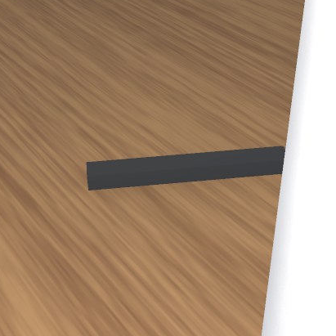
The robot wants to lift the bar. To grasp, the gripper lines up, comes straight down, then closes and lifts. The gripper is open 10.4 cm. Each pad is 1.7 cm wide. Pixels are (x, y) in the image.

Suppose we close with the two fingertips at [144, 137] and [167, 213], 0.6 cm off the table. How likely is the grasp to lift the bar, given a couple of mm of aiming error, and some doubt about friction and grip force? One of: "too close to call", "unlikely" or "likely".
likely
